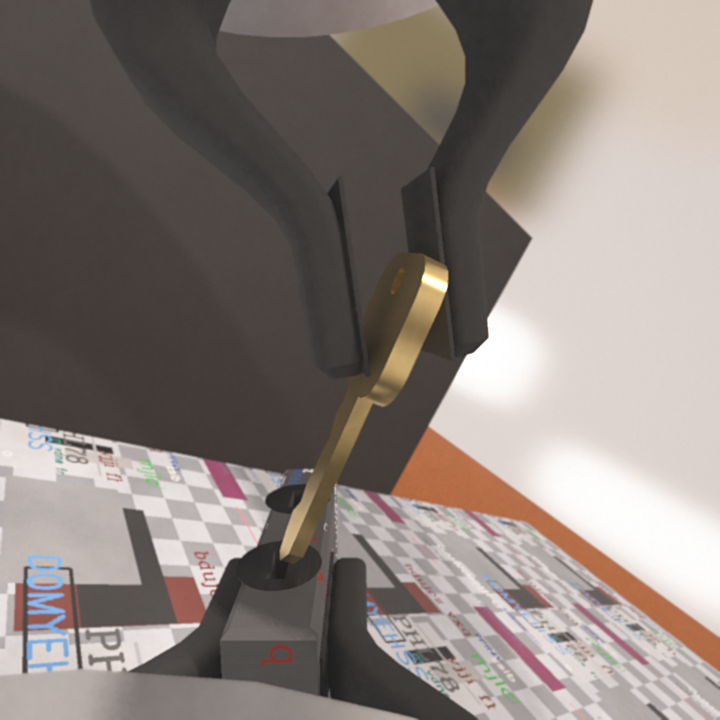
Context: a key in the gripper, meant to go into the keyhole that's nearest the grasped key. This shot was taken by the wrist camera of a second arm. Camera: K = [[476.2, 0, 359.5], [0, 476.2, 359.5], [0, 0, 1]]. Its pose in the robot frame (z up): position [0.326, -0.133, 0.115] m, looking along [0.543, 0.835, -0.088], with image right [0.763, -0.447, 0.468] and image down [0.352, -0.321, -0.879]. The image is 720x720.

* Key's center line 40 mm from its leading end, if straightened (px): [279, 292]
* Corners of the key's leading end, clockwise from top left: [279, 551], [293, 554], [294, 563], [280, 560]
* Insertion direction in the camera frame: [0.00, 0.99, 0.17]
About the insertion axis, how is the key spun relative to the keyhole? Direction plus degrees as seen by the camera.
CCW 12°
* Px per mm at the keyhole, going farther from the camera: 3.7
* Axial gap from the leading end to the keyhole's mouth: 1.9 mm
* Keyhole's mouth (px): [279, 563]
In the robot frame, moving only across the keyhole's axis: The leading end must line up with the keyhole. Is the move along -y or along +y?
+y
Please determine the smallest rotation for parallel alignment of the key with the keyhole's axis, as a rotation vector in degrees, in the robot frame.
[-11, -21, -1]
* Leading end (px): [286, 557]
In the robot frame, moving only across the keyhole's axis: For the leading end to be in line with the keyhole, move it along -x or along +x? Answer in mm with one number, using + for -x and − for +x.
0.4
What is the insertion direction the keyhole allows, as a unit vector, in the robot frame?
[0.44, -0.18, -0.88]
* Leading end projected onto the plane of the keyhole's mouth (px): [287, 568]
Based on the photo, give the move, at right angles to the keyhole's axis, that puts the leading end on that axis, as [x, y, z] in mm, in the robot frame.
[-0.4, 1.8, -0.6]
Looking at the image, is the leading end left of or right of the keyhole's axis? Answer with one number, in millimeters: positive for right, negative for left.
1.1
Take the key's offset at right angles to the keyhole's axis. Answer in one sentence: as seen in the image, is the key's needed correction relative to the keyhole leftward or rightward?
Its needed correction is leftward.
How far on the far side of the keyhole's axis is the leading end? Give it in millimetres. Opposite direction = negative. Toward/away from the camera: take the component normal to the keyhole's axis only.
-1.6
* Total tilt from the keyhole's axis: 24°
